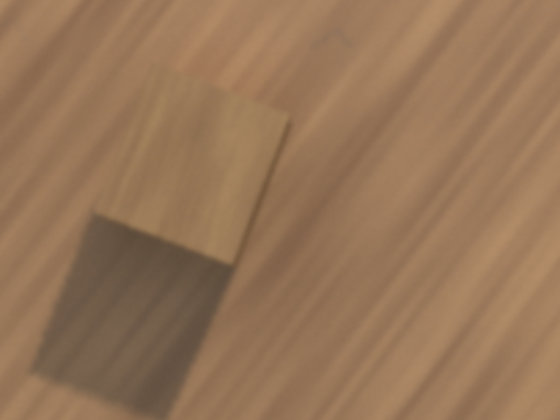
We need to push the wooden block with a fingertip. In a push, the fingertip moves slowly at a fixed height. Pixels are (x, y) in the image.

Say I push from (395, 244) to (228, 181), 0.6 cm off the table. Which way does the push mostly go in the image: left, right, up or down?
left

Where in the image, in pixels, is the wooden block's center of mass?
(195, 167)

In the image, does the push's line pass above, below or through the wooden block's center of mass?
Through it

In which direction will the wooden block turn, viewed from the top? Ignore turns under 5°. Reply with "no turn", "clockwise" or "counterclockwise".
no turn
